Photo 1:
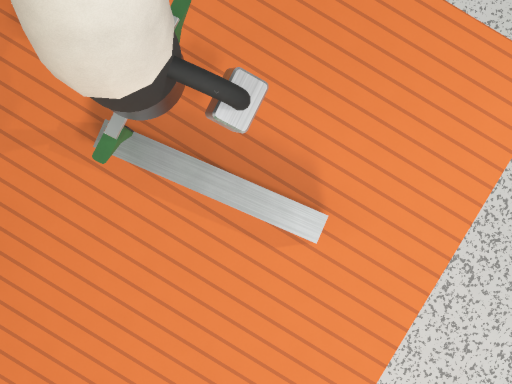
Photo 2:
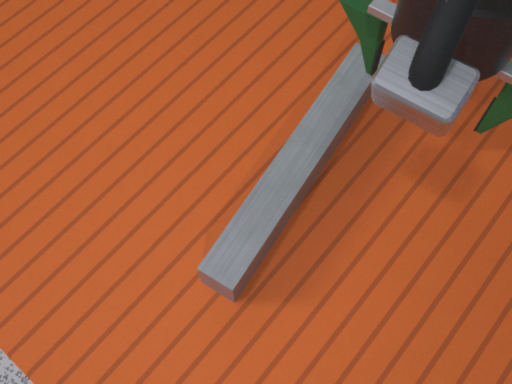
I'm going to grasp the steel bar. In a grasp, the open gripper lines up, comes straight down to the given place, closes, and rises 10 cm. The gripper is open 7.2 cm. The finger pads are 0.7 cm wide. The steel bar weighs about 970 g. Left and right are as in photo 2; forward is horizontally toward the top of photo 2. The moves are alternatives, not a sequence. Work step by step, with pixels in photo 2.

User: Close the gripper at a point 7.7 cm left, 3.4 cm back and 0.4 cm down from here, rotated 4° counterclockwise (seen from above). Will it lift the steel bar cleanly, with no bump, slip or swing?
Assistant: Open fingertips: (255, 123) and (355, 176)
Their height above the table: 3.0 cm
Way in: clear.
Between the pads: nothing. They close 0.3 cm short of it.
Answer: No

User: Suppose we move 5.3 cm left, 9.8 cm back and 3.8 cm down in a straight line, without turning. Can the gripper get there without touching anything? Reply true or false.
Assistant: Path of the gripper's tip: (423, 99) to (344, 266)
Height above the table: 3.4 cm to -0.4 cm
After 2.2 cm, a finger hits the steel bar at (355, 105).
Answer: false

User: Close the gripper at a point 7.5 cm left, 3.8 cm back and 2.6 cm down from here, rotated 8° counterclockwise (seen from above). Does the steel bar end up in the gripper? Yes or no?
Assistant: Open fingertips: (256, 150) and (356, 195)
Their height above the table: 0.8 cm
Way in: clear.
The fingers overlap it by 1.9 cm from their tips.
Width at the pads: 2.4 cm
Once gripped, the pads press on it head-on.
Weight: about 970 g
Center of mass: (300, 163), 0.1 cm horizontally from the middle of where it's gripped
The pads can hold that.
Answer: Yes
